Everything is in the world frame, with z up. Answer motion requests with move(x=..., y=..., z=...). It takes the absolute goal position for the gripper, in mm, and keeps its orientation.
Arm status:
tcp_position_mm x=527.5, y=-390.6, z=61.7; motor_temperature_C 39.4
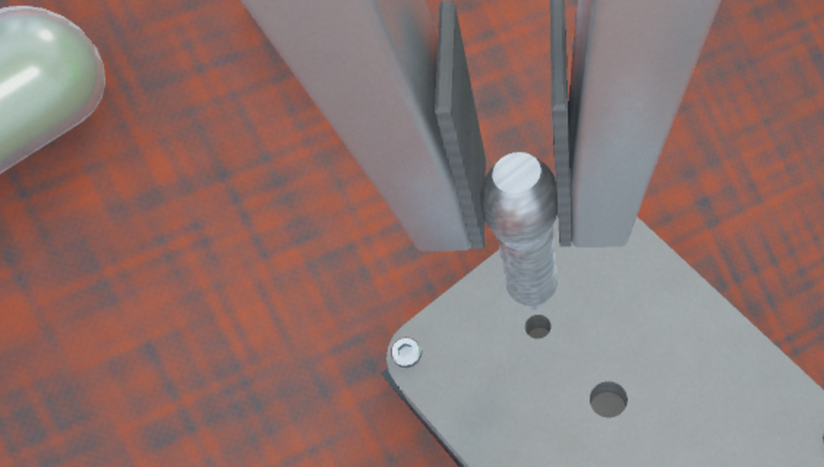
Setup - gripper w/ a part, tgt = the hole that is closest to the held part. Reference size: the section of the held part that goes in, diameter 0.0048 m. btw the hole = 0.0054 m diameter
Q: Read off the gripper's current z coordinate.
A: 61.7
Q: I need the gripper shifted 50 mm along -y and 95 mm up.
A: move(x=527.5, y=-440.6, z=156.7)
